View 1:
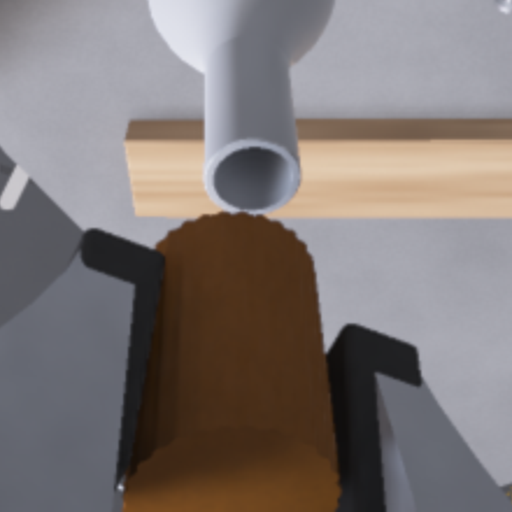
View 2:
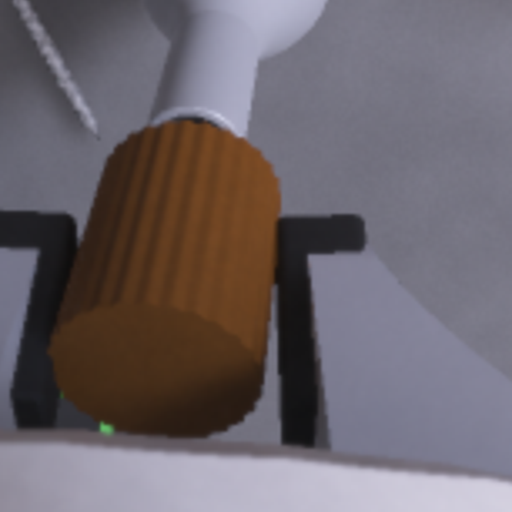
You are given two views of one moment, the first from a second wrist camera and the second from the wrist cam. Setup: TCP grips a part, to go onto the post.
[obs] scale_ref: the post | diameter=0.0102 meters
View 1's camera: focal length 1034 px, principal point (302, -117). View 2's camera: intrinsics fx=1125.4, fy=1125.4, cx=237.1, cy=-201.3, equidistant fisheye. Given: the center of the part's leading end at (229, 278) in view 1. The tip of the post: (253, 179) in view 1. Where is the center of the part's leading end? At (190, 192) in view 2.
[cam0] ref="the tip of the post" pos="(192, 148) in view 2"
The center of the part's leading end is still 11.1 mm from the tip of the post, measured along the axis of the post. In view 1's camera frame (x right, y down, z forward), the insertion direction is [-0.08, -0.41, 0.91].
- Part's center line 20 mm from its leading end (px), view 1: (232, 471)
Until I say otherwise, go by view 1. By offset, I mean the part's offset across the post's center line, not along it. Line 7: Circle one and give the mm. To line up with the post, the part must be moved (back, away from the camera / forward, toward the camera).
Forward, toward the camera, 2 mm
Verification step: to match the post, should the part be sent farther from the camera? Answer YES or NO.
NO
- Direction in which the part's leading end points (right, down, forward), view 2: [0.09, -0.34, 0.94]
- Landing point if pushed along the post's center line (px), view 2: (205, 122)
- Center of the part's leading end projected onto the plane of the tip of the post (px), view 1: (227, 198)
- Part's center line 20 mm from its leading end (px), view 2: (159, 352)
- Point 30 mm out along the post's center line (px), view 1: (267, 437)
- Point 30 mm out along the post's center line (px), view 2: (142, 366)
